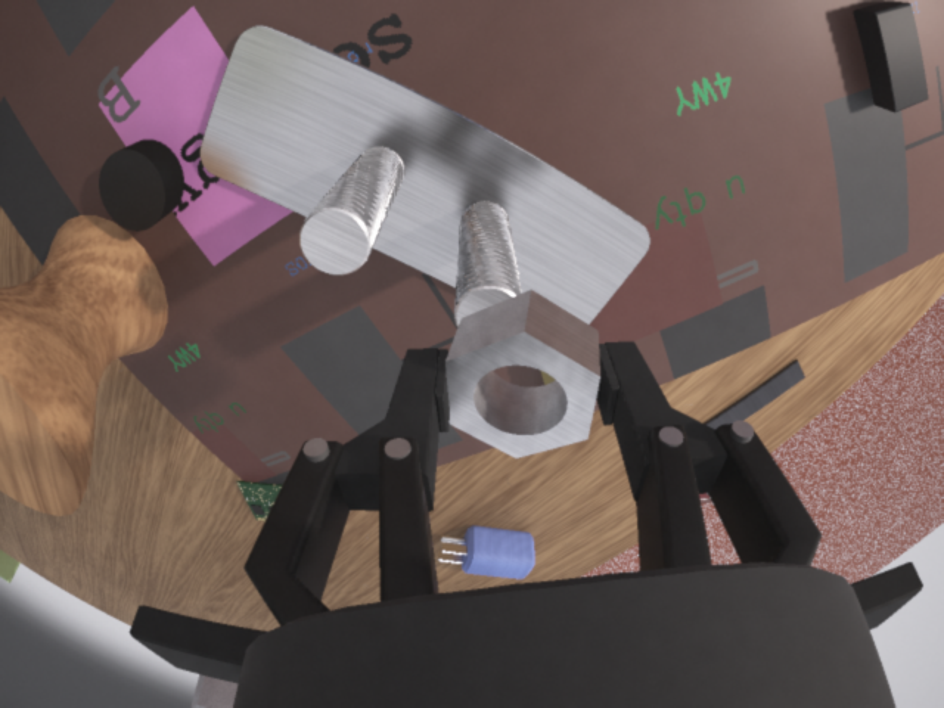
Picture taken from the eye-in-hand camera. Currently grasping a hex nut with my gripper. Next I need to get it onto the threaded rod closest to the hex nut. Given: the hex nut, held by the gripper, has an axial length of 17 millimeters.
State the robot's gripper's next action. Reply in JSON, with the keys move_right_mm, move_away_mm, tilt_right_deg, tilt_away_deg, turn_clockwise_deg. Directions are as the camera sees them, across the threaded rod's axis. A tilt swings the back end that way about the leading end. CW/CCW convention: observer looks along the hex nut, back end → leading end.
{"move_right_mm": -8.8, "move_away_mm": -0.1, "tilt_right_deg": 10, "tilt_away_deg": 1, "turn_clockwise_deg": 0}
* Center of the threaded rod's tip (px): [489, 317]
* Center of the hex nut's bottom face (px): [527, 355]
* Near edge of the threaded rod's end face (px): [486, 289]
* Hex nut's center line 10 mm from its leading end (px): [523, 381]
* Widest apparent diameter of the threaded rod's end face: 66 px
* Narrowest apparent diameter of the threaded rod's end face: 55 px
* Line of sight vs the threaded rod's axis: 32.8°
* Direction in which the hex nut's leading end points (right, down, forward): [0.19, -0.58, 0.79]
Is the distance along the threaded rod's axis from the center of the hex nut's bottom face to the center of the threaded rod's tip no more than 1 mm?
No
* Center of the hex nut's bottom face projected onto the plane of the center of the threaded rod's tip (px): [521, 314]
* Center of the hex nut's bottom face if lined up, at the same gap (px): [491, 358]
